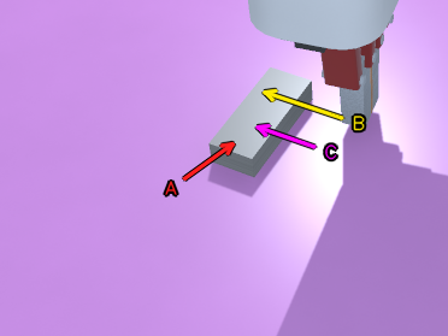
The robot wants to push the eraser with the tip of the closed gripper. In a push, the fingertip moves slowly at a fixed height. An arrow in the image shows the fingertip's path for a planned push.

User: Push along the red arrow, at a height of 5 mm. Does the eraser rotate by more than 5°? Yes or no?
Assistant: No
